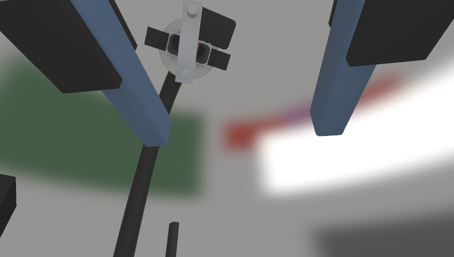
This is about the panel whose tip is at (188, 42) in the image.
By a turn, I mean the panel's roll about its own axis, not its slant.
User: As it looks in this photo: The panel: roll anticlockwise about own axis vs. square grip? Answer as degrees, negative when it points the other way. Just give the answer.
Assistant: 8
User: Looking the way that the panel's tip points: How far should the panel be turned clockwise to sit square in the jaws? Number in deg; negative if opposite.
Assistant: -8
